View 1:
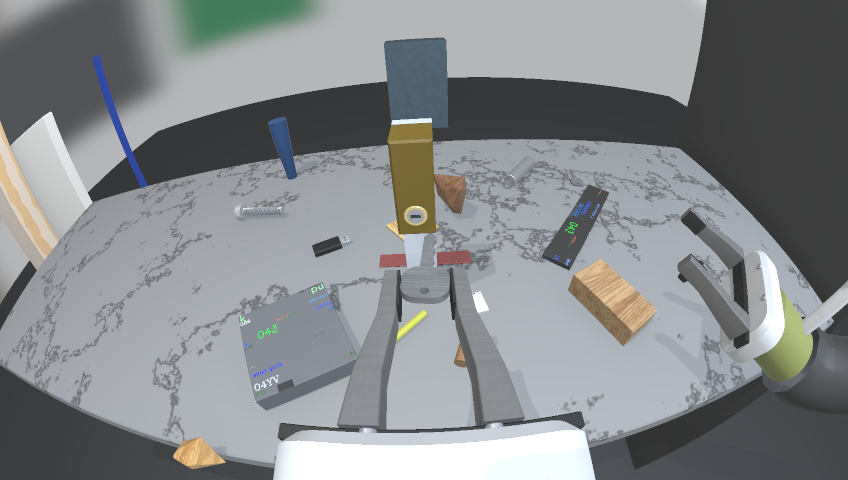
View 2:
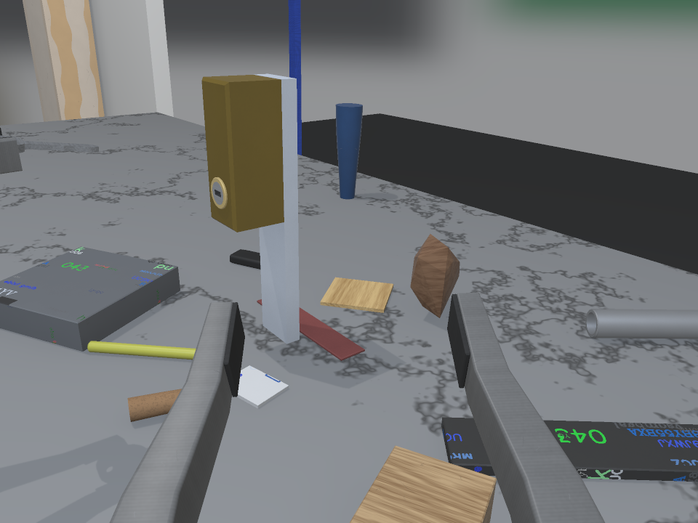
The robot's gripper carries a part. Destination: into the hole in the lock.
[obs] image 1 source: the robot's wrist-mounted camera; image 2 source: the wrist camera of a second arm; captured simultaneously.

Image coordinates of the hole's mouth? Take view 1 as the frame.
(415, 216)
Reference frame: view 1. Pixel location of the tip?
(431, 235)
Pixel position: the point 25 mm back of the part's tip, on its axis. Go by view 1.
(428, 262)
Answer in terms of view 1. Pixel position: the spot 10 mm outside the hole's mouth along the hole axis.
(415, 224)
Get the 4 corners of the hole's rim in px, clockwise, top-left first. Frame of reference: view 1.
(410, 215), (420, 214), (420, 217), (410, 218)
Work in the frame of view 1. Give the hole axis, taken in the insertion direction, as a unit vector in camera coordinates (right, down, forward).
[-0.01, -0.67, 0.74]
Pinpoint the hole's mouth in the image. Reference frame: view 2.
(217, 193)
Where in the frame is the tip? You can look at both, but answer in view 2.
(98, 148)
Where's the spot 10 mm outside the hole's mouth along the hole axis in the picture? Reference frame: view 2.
(201, 196)
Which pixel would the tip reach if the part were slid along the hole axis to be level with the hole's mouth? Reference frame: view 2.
(224, 135)
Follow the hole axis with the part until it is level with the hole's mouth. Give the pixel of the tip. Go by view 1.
(429, 176)
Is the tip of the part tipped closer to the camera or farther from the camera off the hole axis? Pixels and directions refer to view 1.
farther
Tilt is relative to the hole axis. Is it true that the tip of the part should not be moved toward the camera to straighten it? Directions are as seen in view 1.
No
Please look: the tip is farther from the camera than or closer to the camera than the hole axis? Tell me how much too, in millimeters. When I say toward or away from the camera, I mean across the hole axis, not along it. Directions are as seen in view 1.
34.8 mm closer
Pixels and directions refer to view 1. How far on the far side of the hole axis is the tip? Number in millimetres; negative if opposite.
-34.8
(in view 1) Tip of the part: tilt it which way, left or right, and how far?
5° to the left
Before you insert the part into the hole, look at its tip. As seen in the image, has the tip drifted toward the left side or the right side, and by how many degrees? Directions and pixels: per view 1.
The right side, 5 degrees
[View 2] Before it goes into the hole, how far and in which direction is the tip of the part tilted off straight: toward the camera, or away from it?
2° toward the camera
